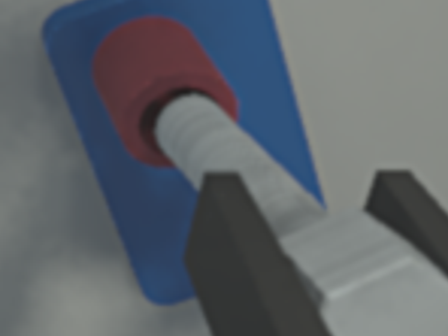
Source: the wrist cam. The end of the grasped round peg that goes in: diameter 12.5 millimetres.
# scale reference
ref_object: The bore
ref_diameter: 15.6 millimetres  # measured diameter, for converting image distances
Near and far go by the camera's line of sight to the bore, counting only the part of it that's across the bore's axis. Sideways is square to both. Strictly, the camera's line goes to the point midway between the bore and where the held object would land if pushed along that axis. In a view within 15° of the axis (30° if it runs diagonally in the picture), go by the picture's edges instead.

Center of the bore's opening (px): (179, 121)
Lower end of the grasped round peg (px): (188, 126)
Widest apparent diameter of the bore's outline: 84 px
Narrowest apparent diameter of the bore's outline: 65 px
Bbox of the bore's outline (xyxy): [138, 86, 220, 155]
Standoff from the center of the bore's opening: 0.42 cm
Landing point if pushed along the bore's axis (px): (180, 113)
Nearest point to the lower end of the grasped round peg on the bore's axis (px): (187, 135)
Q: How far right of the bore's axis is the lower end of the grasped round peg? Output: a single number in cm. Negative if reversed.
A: +0.10
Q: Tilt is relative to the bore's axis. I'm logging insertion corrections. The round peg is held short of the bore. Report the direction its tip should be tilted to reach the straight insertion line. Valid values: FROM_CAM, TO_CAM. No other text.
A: TO_CAM
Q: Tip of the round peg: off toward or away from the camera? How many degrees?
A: Away, 3°
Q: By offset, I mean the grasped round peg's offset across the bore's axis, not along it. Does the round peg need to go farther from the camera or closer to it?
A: Farther from the camera, by 1.6 mm.
